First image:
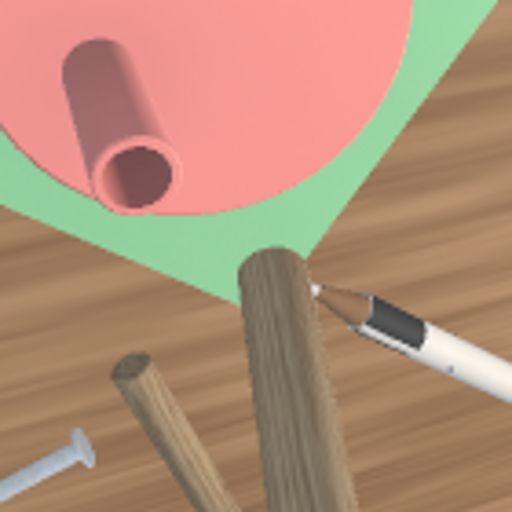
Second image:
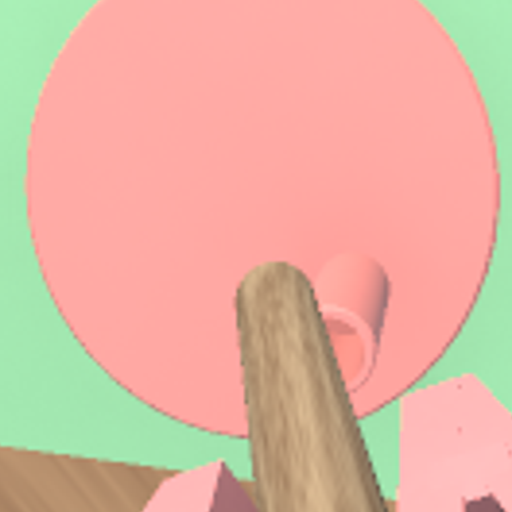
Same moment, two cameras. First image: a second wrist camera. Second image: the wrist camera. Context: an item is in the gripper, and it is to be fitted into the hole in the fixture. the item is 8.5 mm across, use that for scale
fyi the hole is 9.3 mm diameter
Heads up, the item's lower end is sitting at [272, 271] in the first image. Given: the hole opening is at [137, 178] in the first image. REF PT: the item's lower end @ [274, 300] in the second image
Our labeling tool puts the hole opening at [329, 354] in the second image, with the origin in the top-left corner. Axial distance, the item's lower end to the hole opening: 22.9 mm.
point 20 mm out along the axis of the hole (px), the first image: [164, 255]
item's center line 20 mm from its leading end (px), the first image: [293, 397]
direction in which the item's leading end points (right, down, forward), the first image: [-0.21, -0.60, 0.77]
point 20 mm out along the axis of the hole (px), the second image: [312, 401]
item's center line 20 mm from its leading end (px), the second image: [288, 364]
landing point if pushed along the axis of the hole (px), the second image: [300, 259]
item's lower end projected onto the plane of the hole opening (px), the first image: [227, 184]

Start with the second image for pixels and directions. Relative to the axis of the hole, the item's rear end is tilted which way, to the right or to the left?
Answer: right

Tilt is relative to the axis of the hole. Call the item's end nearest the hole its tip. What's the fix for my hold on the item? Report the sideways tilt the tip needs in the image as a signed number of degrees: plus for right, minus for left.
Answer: 12°

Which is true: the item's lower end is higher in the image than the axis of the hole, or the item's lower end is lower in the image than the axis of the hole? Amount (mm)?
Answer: higher, 11.9 mm

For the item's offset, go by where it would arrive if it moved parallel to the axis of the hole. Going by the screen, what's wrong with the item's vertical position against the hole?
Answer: It's high

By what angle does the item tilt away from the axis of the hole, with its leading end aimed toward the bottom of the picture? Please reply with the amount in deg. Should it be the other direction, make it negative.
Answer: -3
